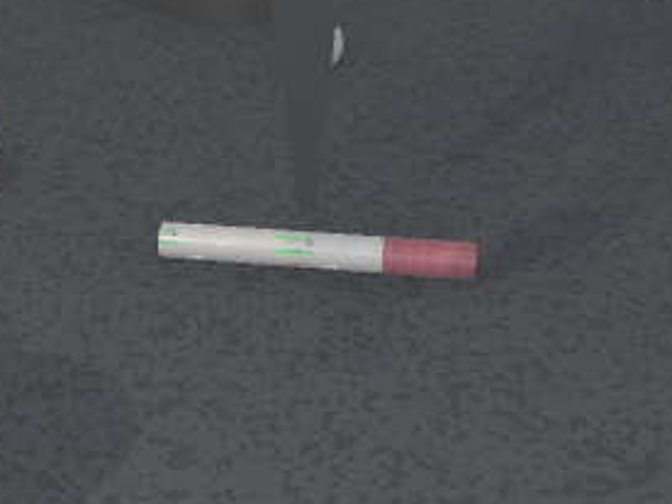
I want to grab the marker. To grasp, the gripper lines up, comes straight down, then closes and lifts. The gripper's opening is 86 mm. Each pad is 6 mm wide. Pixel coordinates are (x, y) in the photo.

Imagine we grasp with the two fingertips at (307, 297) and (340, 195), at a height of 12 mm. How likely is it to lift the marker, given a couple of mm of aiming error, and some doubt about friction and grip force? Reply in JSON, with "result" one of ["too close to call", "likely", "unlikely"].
{"result": "too close to call"}
